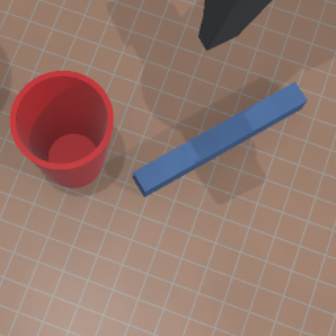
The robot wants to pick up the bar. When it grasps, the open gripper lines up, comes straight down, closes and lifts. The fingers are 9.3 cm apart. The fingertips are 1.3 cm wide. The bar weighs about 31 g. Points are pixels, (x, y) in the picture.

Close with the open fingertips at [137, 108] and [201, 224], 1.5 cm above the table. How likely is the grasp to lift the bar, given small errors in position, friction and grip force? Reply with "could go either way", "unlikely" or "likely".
could go either way
